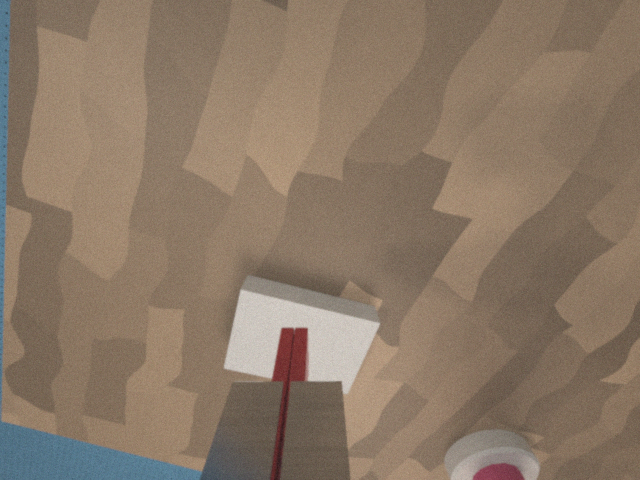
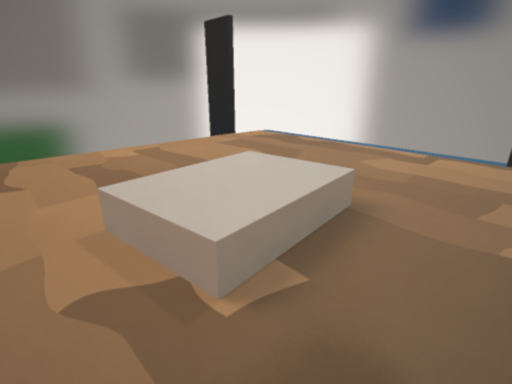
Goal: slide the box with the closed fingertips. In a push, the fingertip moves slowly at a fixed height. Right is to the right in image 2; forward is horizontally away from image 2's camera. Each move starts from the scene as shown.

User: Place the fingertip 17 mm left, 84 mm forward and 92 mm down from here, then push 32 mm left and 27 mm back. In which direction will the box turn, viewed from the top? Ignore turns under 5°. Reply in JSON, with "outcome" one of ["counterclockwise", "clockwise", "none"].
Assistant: {"outcome": "none"}

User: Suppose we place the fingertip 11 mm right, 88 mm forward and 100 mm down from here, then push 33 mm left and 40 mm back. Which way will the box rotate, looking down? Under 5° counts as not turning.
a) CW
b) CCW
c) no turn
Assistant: a

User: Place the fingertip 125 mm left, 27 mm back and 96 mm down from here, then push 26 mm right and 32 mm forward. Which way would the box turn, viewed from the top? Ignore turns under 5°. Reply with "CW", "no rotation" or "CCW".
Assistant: no rotation
